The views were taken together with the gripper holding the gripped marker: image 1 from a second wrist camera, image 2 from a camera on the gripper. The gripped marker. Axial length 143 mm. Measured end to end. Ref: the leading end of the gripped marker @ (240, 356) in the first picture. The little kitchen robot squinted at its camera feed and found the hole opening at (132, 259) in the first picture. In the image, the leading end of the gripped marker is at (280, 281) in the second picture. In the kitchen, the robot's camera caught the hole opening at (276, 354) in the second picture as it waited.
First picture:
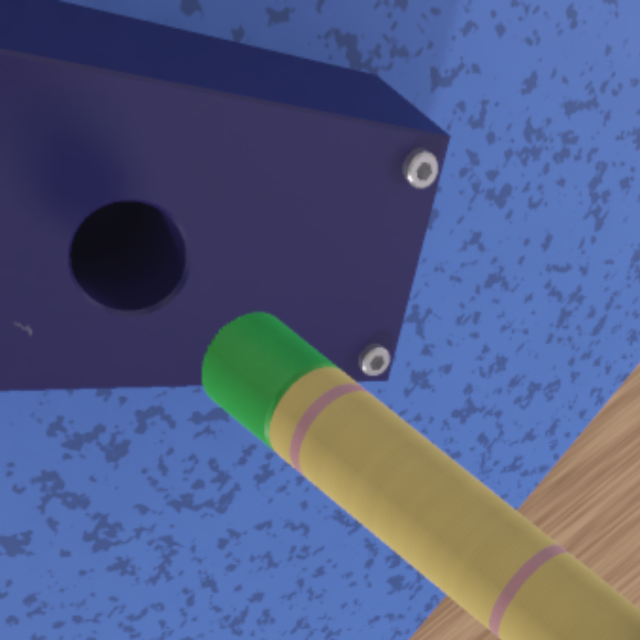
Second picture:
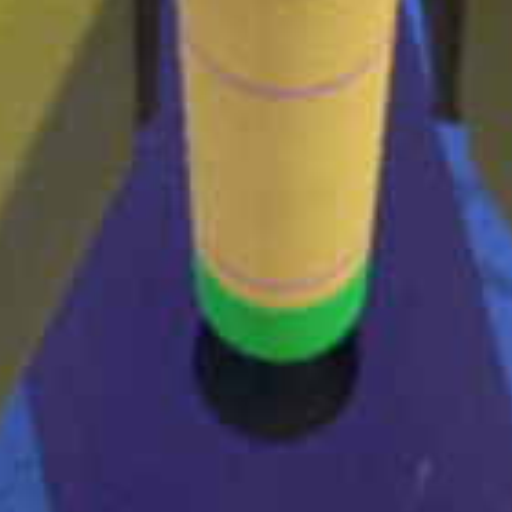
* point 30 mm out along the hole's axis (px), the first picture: (235, 372)
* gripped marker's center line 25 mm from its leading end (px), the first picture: (366, 458)
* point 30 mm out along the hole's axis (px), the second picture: (284, 320)
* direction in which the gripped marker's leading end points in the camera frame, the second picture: [0.02, 0.54, 0.84]
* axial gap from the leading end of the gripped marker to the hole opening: 24.5 mm
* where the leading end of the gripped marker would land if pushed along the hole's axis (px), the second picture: (274, 313)
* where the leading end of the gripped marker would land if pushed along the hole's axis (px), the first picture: (158, 266)

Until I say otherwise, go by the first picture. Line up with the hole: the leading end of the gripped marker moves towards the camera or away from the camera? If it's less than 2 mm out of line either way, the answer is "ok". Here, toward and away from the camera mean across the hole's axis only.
towards

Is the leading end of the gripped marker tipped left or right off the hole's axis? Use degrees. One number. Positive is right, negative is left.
-7.4

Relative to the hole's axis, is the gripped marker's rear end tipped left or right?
right

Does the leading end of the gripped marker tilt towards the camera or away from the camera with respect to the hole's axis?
towards

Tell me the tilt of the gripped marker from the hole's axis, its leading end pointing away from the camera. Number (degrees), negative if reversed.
-10.5

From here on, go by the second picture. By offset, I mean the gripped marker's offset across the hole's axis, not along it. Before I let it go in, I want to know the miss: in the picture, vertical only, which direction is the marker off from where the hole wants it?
Up

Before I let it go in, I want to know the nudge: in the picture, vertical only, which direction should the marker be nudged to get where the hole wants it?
Down

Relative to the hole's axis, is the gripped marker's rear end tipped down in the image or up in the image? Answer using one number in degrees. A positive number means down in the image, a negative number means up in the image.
-12.7

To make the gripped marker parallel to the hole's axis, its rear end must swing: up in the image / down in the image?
down
